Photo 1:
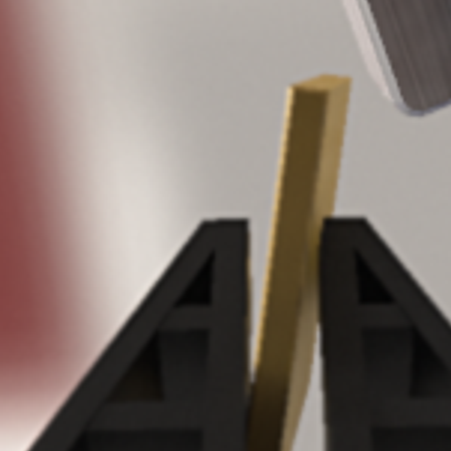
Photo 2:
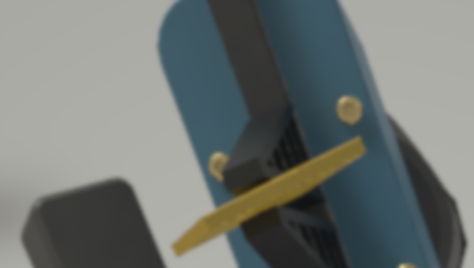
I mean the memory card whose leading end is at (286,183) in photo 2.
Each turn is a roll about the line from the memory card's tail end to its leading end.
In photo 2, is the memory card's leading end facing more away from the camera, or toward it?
toward
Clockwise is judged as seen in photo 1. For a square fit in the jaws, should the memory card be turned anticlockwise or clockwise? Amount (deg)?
anticlockwise, 8 deg
